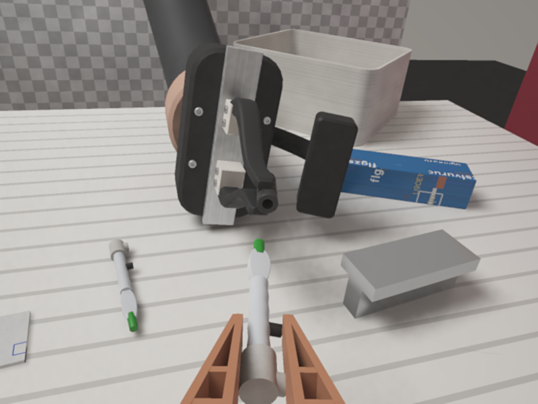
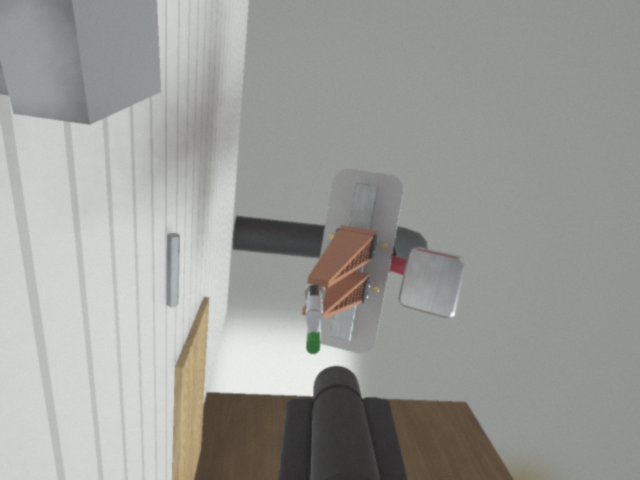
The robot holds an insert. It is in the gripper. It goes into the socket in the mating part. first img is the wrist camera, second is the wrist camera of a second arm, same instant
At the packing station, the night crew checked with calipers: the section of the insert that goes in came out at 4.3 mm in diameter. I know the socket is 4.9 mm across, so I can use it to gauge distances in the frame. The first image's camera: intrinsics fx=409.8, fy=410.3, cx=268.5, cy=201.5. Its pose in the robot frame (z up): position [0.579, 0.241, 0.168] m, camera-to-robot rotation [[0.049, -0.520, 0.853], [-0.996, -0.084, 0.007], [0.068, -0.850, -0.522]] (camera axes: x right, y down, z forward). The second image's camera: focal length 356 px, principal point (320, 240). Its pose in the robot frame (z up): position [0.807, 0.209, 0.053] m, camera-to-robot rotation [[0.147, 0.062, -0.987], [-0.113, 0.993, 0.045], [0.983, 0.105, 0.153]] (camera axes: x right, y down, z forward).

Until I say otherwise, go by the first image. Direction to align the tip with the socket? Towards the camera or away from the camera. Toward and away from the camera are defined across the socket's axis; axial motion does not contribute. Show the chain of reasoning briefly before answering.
The first image: tip at (258, 243), socket at (267, 204)
The second image: tip at (313, 347), socket at (336, 386)
Let g be the gap along the axis, d the offset away from the first image's camera, and s the offset to the right in the first image
s ≈ -3.9 mm
In the first image it looks 15.1 mm out along the axis: 0.41 g + 0.91 d + 0.02 s = 15.1
In the second image it looks -5.5 mm across the axis (right is positive): -0.96 d + 0.29 s = -5.5
Solving: g = 26.9 mm, d = 4.6 mm
Answer: Towards
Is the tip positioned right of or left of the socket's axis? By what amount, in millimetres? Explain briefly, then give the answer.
Tip at (258, 243), socket at (267, 204)
Gap along the axis ≈ 27.1 mm
Pushed straight in, it lands at (259, 213)
Its miss has a component of 8.7 px left
Scale that way ≈ 2.21 px/mm
Offset = 8.7 / 2.21 = 3.9 mm
Answer: 3.9 mm left
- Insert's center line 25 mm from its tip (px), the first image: (258, 279)
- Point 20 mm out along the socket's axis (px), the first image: (268, 224)
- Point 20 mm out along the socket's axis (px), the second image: (332, 348)
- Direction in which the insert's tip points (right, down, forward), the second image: [0.01, 0.11, -0.99]
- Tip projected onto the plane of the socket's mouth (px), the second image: (311, 399)
